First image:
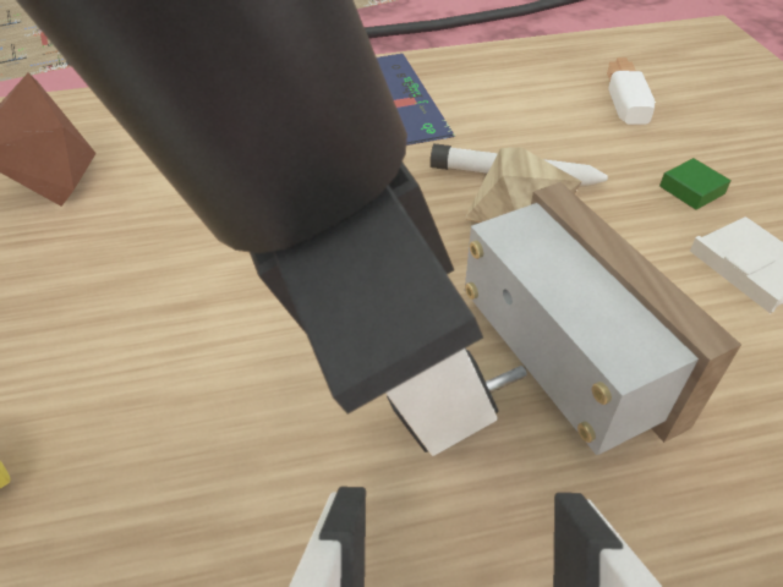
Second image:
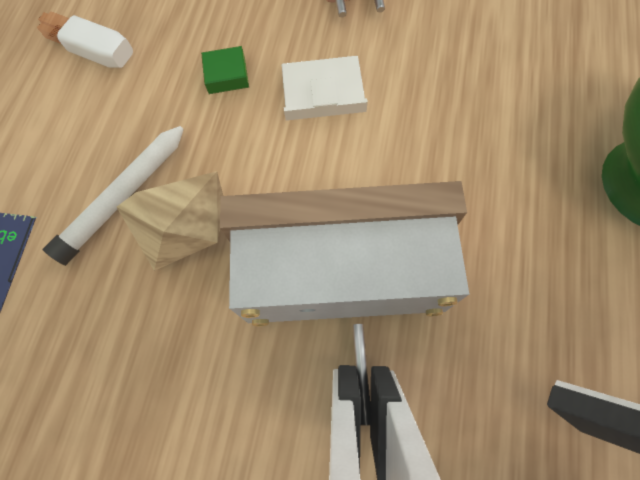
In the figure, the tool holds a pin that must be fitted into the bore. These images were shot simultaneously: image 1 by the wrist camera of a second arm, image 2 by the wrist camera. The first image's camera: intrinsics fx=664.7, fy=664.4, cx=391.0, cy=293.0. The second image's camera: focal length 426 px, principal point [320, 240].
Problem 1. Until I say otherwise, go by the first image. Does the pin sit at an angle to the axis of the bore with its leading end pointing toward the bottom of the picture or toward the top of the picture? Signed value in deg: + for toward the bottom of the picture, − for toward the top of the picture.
0
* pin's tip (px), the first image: [523, 371]
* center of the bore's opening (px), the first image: [507, 297]
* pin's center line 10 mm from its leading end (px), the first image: [496, 383]
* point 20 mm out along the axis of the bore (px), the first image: [452, 319]
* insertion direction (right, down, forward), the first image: [0.89, -0.33, 0.30]
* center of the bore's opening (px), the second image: [307, 310]
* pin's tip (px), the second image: [357, 324]
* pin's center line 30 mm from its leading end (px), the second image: [365, 413]
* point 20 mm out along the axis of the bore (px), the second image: [310, 373]
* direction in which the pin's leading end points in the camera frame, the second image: [-0.05, -0.94, 0.34]
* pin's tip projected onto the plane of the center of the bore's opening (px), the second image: [357, 315]
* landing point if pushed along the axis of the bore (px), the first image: [531, 367]
